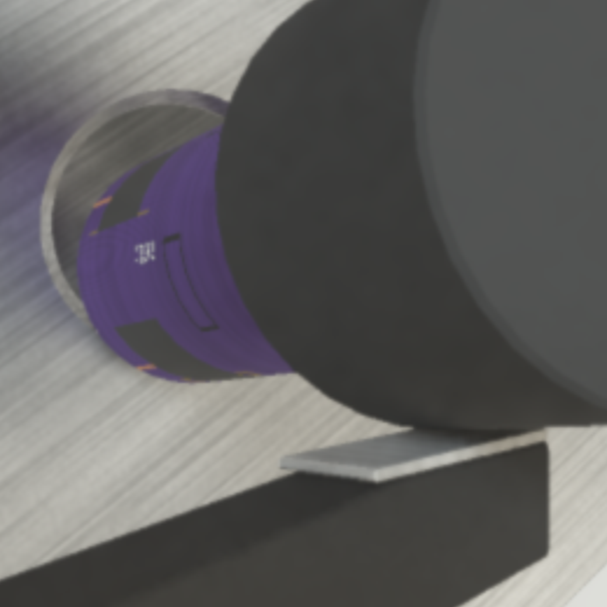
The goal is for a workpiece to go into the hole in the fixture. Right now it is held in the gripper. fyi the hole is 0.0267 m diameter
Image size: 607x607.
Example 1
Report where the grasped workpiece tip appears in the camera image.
(195, 267)

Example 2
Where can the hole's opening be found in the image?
(178, 222)

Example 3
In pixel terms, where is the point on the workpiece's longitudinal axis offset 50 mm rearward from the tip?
(394, 210)

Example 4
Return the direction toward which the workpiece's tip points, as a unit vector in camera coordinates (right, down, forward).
[-0.57, 0.14, 0.81]

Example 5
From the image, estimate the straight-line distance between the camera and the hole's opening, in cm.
18.0 cm

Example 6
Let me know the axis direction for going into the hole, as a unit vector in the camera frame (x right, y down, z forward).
[-0.59, 0.00, 0.81]

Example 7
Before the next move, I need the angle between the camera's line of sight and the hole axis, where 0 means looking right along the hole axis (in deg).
19°

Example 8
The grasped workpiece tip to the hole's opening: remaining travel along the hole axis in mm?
2.0 mm

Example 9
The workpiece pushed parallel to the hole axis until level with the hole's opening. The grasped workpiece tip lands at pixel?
(189, 266)

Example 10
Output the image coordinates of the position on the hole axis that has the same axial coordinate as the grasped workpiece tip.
(184, 222)

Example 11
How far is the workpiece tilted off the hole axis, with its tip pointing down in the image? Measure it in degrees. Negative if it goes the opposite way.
8

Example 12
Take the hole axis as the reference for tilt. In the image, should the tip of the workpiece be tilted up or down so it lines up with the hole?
up

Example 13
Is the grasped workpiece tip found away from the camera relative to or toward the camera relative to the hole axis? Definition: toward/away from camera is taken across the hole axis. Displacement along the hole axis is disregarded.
away

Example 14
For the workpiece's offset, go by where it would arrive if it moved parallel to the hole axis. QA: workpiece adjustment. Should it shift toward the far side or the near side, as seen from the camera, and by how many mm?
Near side, 1.8 mm

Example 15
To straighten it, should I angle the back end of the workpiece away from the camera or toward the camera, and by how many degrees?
Away from the camera, 2 degrees

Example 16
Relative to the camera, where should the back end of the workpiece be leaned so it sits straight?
Away from the camera
